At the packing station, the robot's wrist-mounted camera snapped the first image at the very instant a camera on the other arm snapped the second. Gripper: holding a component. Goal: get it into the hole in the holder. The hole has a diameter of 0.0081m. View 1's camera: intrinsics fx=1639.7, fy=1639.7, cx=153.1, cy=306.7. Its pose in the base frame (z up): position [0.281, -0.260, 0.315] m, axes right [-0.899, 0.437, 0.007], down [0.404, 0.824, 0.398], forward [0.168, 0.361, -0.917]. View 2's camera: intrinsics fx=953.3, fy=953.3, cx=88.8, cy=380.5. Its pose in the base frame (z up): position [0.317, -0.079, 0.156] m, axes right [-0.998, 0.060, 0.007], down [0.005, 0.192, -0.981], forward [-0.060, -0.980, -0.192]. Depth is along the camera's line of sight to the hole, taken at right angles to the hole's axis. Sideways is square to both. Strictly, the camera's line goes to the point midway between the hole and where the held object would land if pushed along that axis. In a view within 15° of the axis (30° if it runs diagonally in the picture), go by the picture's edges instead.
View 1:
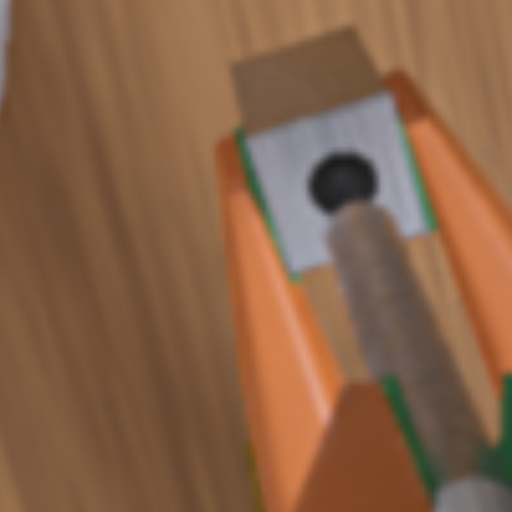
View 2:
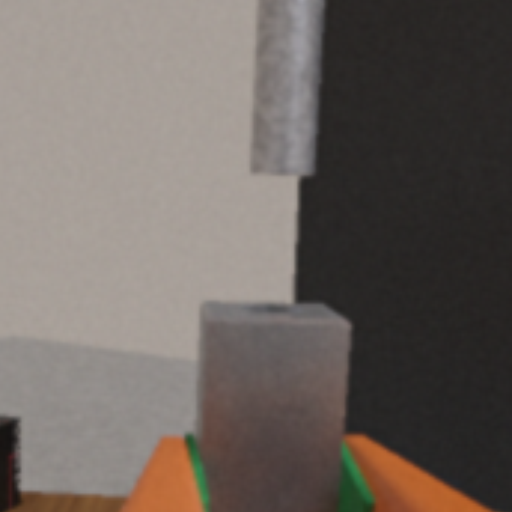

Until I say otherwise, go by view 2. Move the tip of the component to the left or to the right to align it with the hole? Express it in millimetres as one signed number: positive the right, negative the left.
0
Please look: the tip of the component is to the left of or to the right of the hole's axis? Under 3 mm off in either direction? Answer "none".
none
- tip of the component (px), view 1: [363, 237]
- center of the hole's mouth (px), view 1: [343, 184]
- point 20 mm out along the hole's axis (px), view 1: [367, 249]
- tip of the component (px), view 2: [281, 174]
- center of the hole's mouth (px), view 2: [274, 309]
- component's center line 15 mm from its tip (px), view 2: [288, 44]
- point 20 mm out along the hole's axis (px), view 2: [282, 143]
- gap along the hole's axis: 16 mm
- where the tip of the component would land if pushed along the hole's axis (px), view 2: [274, 309]
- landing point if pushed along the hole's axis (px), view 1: [343, 184]
